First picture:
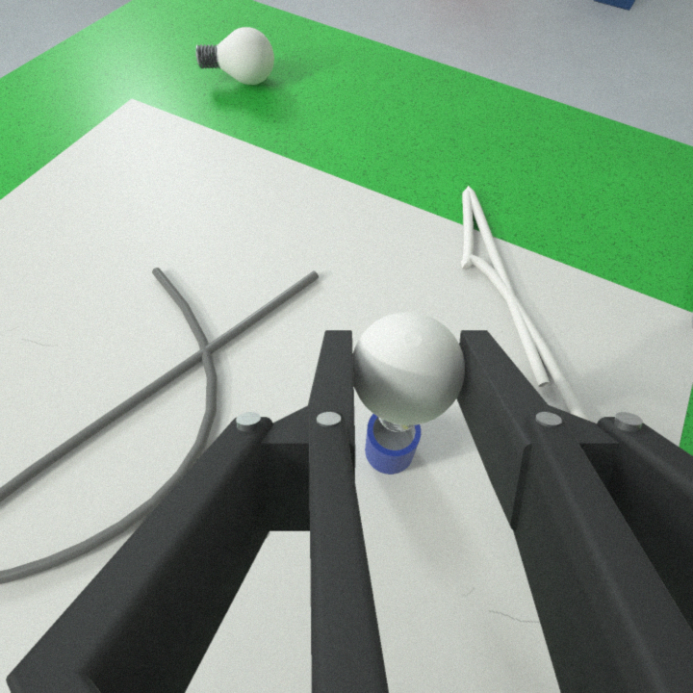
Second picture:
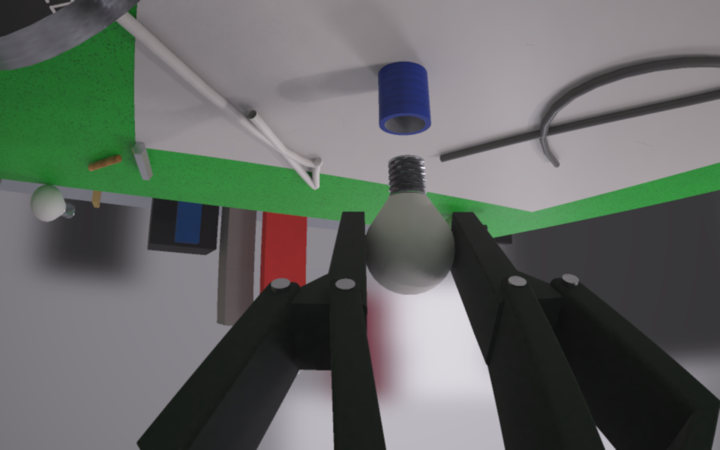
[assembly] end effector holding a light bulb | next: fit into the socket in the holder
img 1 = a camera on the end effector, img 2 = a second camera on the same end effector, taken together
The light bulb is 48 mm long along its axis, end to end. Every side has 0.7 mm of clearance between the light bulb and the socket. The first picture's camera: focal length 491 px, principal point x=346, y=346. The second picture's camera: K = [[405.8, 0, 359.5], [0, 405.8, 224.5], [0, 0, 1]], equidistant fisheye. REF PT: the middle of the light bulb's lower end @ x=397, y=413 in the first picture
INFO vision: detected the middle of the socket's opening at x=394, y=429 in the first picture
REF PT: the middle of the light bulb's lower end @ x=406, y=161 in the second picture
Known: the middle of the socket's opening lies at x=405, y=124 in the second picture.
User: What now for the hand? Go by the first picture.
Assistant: It's lined up and straight, so push it straight in.
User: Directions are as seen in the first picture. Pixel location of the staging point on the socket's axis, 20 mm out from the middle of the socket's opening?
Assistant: x=399, y=407
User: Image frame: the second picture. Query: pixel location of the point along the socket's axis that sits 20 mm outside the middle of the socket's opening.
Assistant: x=406, y=174
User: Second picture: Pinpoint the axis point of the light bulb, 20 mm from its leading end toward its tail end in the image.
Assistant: x=408, y=214
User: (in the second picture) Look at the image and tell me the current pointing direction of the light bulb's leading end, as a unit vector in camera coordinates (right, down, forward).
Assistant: [-0.01, -0.98, 0.19]
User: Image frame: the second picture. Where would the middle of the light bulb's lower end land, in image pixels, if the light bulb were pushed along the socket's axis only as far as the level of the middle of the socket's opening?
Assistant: x=405, y=125
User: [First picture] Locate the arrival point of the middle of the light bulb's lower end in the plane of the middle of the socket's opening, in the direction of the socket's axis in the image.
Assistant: x=393, y=429
